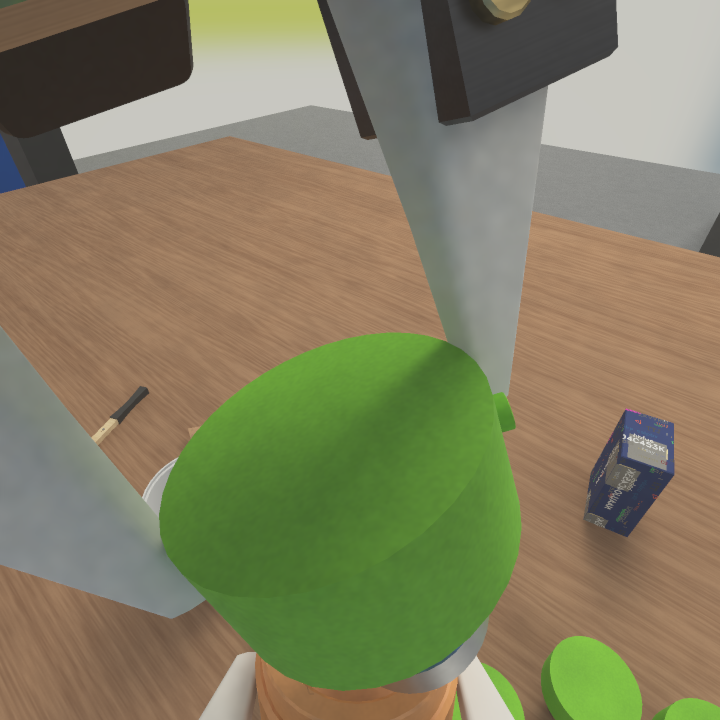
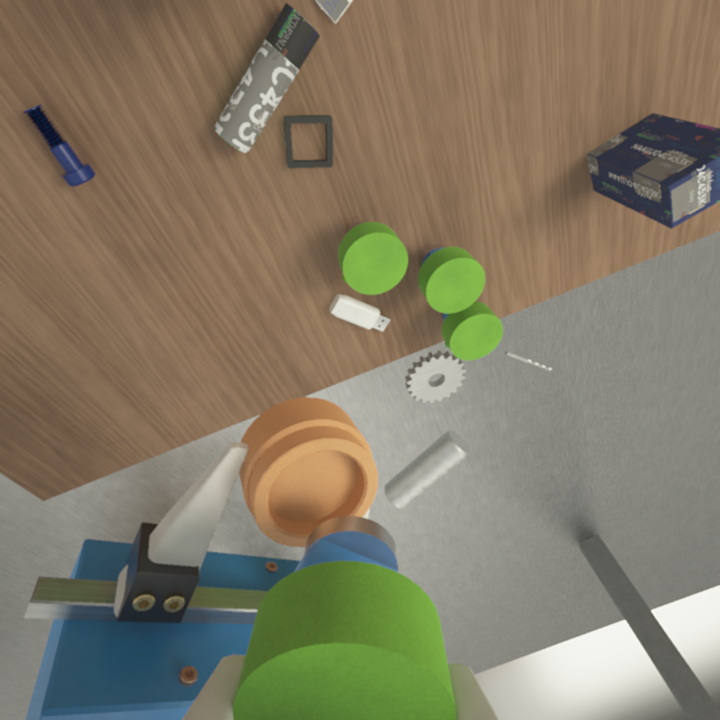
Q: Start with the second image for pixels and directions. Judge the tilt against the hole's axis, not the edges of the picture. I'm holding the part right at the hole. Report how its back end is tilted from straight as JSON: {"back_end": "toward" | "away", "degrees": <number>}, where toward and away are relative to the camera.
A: {"back_end": "toward", "degrees": 9}

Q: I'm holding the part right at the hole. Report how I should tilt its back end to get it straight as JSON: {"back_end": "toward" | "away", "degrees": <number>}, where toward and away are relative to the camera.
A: {"back_end": "away", "degrees": 9}

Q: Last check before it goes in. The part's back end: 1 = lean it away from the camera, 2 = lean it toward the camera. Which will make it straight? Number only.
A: 1

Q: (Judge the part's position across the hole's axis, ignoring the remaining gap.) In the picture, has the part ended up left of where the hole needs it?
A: No

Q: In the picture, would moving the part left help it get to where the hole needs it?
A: Yes

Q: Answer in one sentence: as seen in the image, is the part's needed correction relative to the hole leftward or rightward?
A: Its needed correction is leftward.

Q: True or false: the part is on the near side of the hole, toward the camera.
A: False

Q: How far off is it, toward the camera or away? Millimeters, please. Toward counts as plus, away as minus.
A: -12 mm

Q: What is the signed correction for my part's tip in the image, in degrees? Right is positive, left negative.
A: -20°
